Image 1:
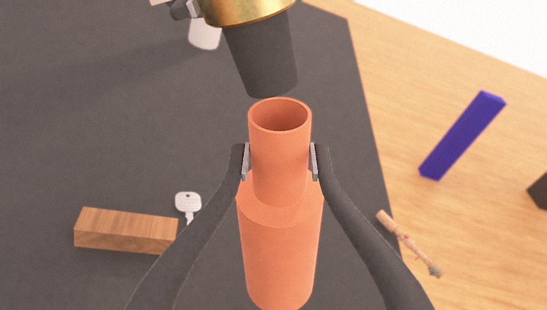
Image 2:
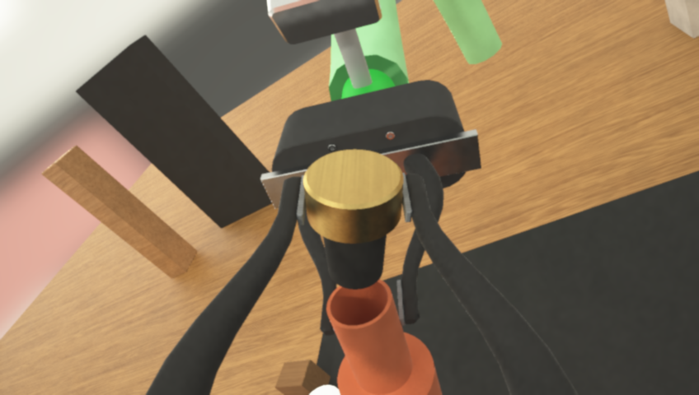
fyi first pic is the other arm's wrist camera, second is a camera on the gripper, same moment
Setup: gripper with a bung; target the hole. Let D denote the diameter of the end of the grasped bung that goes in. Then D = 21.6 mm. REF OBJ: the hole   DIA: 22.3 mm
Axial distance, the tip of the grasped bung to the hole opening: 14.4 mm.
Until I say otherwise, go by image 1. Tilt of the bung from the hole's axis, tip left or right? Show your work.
Tip at (272, 84)
20 mm back along its center line: (257, 29)
If it were straight, that would be at (271, 29)
The difference has a component of 14.7 px left
At about 3.08 px/mm, that's 14.7 / 3.08 = 4.8 mm
Its tail end leans asin(4.8 / 20) = 14° that way, so its tip points right
Answer: Right
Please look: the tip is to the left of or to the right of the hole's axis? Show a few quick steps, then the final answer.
Tip at (272, 84), hole at (279, 114)
Gap along the axis ≈ 14.4 mm
Pushed straight in, it lands at (273, 117)
Its miss has a component of 6.5 px left
Scale that way ≈ 2.56 px/mm
Offset = 6.5 / 2.56 = 2.5 mm
Answer: Left
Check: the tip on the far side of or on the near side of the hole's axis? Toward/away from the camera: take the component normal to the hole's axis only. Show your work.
Image 1: tip at (272, 84), hole at (279, 114)
Image 2: tip at (355, 268), hole at (358, 301)
Let g be the gap along the axis, d the offset away from image 1's camera, and s the offset to the right in image 1
s ≈ -2.5 mm
In image 1 it looks 10.5 mm out along the axis: 0.83 g + 0.57 d + 0.01 s = 10.5
In image 2 it looks 11.2 mm out along the axis: 0.7 g - 0.68 d + 0.21 s = 11.2
Solving: g = 14.4 mm, d = -2.5 mm
Answer: Near side
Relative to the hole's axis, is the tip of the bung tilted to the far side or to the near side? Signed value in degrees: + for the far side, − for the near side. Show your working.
Tip at (272, 84)
20 mm back along its center line: (257, 29)
If it were straight, that would be at (271, 29)
The difference has a component of 1.7 px to the far side
At about 1.18 px/mm, that's 1.7 / 1.18 = 1.4 mm
Its tail end leans asin(1.4 / 20) = 4° that way, so its tip points to the near side
Answer: -4
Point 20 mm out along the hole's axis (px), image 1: (279, 67)
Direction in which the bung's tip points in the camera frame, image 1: [0.24, 0.78, 0.58]
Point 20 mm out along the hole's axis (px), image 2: (344, 262)
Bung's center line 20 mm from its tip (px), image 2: (354, 226)
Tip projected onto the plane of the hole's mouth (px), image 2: (365, 295)
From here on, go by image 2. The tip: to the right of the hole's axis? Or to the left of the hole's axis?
Right
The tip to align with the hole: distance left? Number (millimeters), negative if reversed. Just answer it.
3.1
